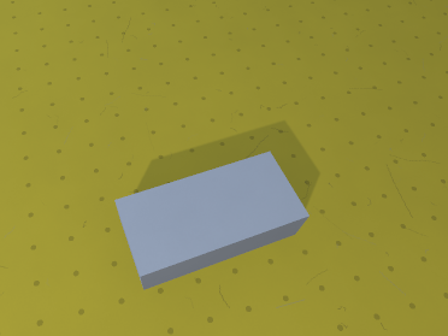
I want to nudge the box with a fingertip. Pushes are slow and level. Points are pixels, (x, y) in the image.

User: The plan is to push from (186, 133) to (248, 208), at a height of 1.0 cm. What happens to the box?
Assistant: It slides, and turns clockwise by about 35° (seen from above).
